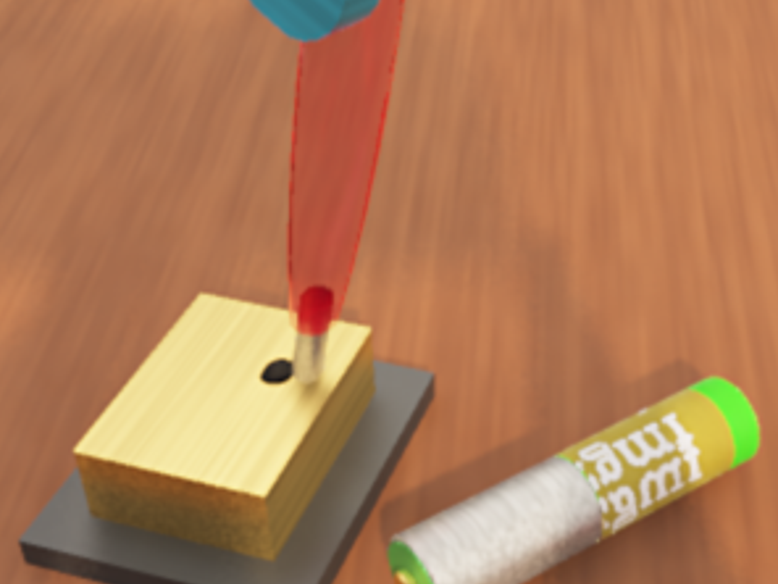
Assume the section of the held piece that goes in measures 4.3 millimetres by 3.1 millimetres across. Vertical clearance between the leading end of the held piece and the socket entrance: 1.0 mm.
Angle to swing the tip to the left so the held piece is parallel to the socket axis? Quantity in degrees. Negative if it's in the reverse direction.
-10
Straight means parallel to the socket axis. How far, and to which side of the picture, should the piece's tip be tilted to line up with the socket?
10° to the right
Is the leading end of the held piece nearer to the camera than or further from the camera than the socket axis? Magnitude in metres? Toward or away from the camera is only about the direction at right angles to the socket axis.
nearer, 0.0017 m
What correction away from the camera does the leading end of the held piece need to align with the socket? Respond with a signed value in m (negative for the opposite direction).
0.0017
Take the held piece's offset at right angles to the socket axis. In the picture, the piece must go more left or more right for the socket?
More left
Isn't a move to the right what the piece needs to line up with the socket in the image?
No
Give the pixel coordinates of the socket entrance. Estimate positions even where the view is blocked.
[278, 371]
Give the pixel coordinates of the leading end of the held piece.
[307, 371]
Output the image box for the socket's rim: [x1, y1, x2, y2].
[259, 358, 296, 385]
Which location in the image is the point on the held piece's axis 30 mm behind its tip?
[337, 135]
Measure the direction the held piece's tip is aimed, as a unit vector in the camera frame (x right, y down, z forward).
[-0.19, 0.75, 0.63]
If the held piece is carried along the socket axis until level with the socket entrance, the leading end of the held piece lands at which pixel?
[308, 378]
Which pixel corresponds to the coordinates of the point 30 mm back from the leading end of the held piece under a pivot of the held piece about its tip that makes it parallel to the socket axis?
[280, 131]
